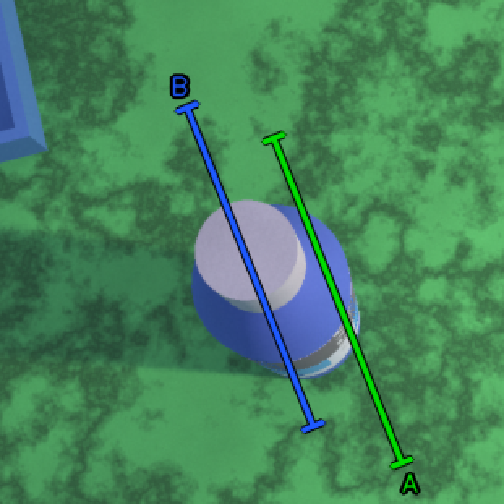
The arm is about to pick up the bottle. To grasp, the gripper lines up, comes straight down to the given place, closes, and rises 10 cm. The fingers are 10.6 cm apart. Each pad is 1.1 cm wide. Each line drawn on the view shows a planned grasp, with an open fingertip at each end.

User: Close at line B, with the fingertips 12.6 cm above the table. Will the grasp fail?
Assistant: No.
